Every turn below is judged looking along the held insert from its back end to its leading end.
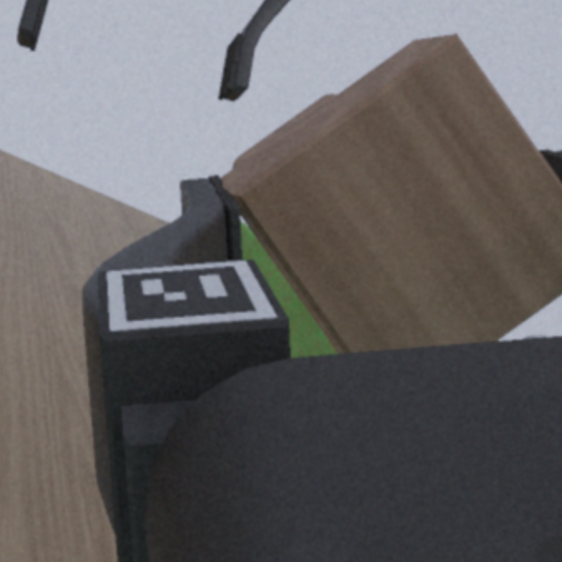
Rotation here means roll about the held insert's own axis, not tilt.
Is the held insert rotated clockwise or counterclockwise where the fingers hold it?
Counterclockwise
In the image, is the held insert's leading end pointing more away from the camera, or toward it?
Away
